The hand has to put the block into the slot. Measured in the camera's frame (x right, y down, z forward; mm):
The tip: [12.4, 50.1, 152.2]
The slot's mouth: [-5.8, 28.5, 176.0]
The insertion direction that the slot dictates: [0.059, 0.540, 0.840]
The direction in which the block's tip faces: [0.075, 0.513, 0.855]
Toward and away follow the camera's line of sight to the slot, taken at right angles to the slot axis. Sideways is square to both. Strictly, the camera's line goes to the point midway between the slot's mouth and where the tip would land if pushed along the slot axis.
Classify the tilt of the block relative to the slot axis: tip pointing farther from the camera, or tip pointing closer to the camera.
farther
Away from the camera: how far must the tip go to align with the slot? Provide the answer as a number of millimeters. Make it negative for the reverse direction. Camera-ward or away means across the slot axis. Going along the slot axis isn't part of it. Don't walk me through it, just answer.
33
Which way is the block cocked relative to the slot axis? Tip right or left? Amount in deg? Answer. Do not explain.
right, 1°
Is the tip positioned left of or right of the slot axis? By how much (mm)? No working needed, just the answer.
right, 15 mm
